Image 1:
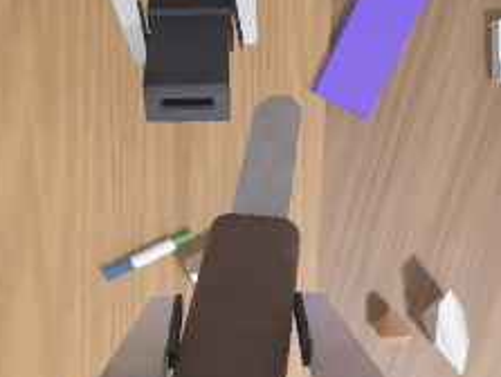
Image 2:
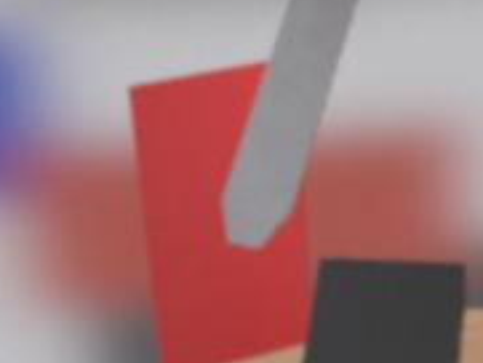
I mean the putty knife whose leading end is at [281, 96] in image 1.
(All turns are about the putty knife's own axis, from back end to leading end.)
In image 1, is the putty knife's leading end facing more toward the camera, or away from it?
away
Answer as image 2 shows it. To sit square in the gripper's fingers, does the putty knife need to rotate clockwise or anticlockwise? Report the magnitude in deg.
0.5° clockwise
